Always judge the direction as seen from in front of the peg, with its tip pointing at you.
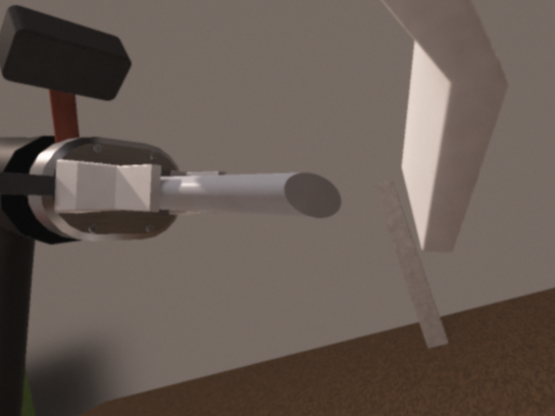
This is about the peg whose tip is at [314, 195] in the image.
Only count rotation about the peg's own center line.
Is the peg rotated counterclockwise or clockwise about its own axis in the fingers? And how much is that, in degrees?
clockwise, 8°
